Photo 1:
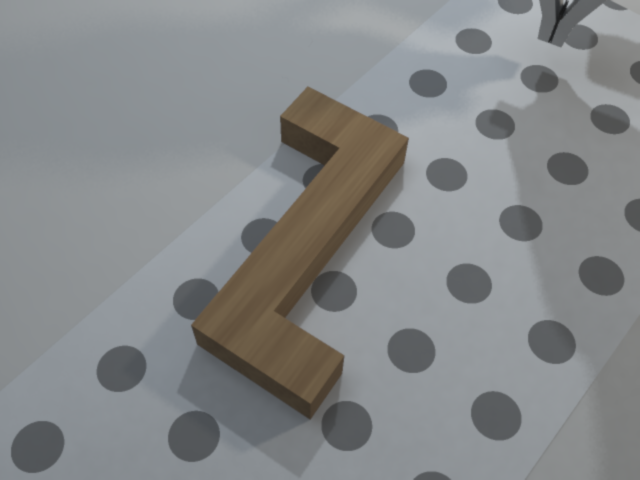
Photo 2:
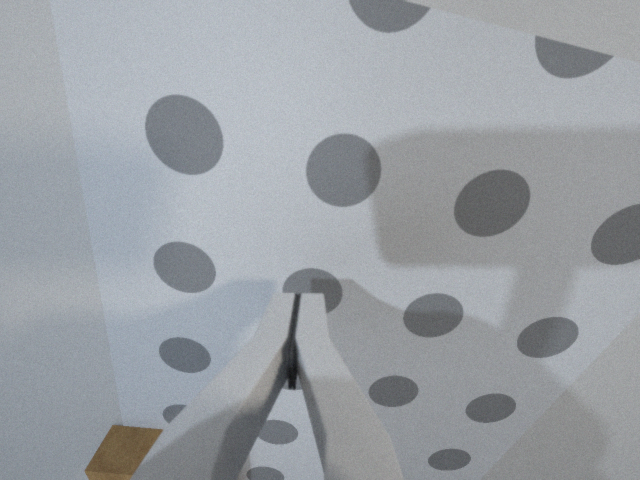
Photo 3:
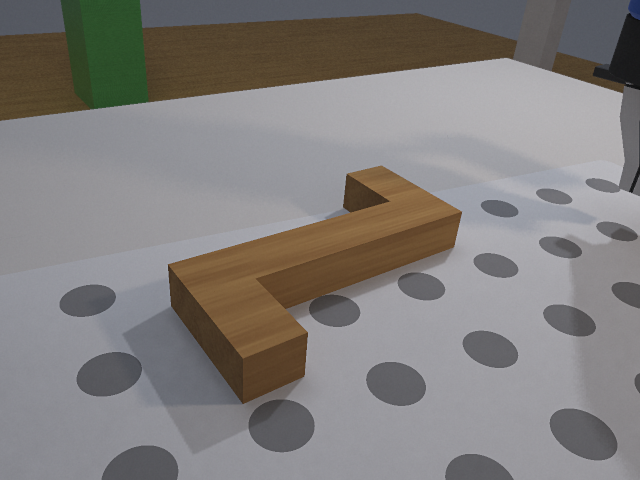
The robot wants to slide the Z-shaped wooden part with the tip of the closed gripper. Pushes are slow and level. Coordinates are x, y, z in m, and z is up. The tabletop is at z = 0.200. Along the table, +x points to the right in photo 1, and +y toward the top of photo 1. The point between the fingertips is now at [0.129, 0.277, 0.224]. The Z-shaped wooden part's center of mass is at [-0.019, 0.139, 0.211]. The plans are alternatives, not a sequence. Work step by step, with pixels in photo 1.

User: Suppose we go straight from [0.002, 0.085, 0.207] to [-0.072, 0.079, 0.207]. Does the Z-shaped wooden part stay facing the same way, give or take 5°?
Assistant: Center of mass: [308, 235]
Path: [350, 333] to [198, 343]
Looking along the push, its line passes 0.055 m left of the center of mass.
Pushing on the left turns it clockwise.
Answer: No.

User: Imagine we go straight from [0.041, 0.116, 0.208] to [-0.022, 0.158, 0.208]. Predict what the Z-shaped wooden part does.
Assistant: Center of mass: [308, 235]
Path: [424, 279] to [302, 209]
Looking along the push, its line passes 0.014 m right of the center of mass.
Pushing on the right turns it counterclockwise.
Answer: It slides, and turns counterclockwise by about 20° (seen from above).

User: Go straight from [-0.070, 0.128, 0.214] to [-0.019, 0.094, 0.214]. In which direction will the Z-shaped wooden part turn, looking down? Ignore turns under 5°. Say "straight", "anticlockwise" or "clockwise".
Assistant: Center of mass: [308, 235]
Path: [208, 249] to [307, 310]
Looking along the push, its line passes 0.037 m right of the center of mass.
Pushing on the right turns it counterclockwise.
Answer: anticlockwise

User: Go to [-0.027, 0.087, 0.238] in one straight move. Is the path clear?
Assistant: Path of the gripper's tip: [552, 36] to [290, 301]
Height above the table: 0.024 m to 0.038 m
Nothing is in the way.
Answer: Yes

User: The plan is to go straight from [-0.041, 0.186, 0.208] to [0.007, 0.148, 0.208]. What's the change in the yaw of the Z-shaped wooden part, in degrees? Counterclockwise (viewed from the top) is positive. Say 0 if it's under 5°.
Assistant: Center of mass: [308, 235]
Path: [270, 167] to [356, 224]
Looking along the push, its line passes 0.023 m left of the center of mass.
Pushing on the left turns it clockwise.
Answer: -23

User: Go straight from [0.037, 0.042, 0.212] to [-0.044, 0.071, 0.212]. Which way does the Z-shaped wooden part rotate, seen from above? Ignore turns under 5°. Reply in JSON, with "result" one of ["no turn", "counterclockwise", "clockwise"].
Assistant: Center of mass: [308, 235]
Path: [428, 416] to [254, 355]
Looking along the push, its line passes 0.073 m left of the center of mass.
Pushing on the left turns it clockwise.
Answer: {"result": "clockwise"}

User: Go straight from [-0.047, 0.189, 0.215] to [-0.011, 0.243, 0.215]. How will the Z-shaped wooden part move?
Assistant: Center of mass: [308, 235]
Path: [258, 155] to [323, 84]
Looking along the push, its line passes 0.051 m left of the center of mass.
Pushing on the left turns it clockwise.
Answer: It slides, and turns clockwise by about 15° (seen from above).

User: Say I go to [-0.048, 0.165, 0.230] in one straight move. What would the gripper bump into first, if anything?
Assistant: Path of the gripper's tip: [552, 36] to [253, 173]
Height above the table: 0.024 m to 0.030 m
Nothing is in the way.
Answer: Nothing
